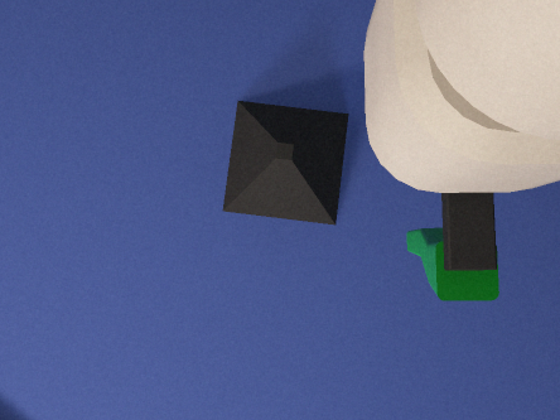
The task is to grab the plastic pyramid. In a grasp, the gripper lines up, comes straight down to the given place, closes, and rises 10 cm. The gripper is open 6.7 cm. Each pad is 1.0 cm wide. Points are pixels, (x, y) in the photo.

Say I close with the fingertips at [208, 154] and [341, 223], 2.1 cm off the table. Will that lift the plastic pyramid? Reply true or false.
false
